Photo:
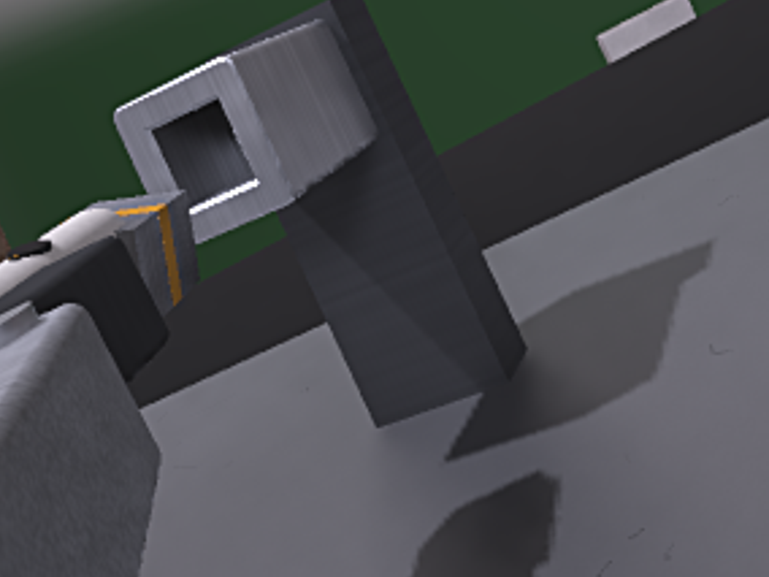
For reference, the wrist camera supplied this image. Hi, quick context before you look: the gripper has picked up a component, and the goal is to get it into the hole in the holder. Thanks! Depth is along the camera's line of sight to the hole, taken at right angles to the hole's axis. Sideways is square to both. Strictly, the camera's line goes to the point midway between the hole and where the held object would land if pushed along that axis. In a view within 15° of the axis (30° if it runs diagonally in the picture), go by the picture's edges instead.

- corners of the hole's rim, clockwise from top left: (147, 132), (215, 99), (253, 181), (184, 212)
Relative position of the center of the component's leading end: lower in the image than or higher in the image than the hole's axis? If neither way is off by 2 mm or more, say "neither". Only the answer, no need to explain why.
lower
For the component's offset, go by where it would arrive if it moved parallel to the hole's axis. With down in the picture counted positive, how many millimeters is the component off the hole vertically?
7 mm
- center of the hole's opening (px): (200, 156)
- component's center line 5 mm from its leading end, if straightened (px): (140, 242)
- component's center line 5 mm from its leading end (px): (148, 240)
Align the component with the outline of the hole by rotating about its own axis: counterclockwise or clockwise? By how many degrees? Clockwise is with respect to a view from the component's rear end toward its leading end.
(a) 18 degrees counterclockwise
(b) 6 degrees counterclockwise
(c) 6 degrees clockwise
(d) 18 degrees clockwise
a
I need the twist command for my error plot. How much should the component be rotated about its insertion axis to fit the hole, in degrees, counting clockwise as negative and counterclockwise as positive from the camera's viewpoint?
18°
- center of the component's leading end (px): (164, 227)
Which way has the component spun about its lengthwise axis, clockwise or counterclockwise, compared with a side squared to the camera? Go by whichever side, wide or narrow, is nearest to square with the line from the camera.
clockwise
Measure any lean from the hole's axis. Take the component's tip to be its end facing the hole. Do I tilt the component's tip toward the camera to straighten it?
Yes.
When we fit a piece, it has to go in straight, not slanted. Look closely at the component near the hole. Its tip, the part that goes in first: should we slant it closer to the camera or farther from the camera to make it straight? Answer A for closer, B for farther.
A
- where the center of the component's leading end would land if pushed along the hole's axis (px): (215, 195)
